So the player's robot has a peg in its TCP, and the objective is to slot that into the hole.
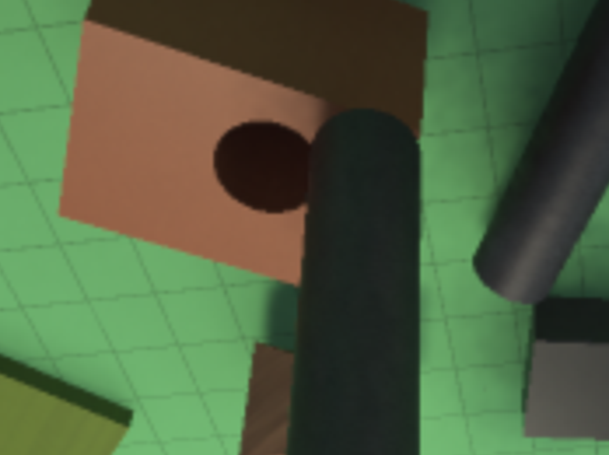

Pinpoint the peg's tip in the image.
(366, 155)
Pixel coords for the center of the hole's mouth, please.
(268, 168)
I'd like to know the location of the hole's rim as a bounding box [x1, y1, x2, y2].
[213, 120, 321, 213]
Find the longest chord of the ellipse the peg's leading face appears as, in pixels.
111 px
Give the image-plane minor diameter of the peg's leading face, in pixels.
90 px
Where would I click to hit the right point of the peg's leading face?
(420, 164)
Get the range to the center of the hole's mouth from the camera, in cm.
18.7 cm
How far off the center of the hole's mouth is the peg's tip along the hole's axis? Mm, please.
3.8 mm
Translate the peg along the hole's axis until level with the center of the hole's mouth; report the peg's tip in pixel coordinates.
(367, 139)
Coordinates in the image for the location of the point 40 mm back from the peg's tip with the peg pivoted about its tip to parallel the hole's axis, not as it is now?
(345, 354)
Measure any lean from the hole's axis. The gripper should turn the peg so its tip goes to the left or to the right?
So the tip goes to the right.
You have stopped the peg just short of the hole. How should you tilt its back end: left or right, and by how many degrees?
Left, 2°
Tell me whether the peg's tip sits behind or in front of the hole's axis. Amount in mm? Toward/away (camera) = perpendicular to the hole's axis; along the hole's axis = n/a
In front, 8.1 mm
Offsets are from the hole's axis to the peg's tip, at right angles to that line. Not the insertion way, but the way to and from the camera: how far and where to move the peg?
8.1 mm farther from the camera
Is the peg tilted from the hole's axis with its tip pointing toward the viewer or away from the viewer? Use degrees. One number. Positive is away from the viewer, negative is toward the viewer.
-4
